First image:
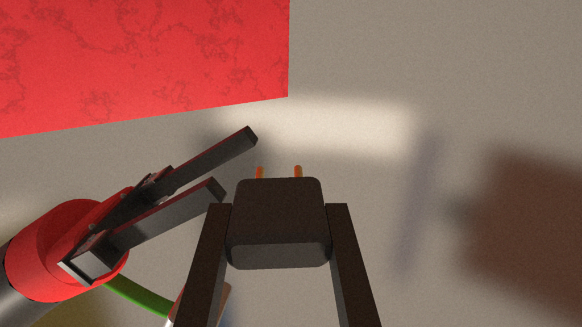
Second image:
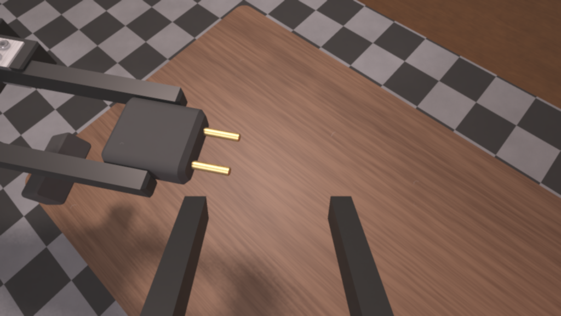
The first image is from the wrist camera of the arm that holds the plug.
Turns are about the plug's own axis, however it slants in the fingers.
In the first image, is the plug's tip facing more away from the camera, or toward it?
Away
